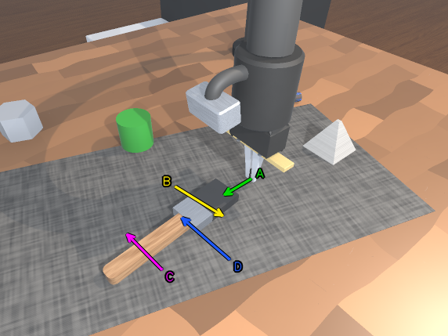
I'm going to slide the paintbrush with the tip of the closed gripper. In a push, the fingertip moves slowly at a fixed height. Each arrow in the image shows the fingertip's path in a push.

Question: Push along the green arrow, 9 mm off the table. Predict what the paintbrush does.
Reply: It slides along with almost no turn.
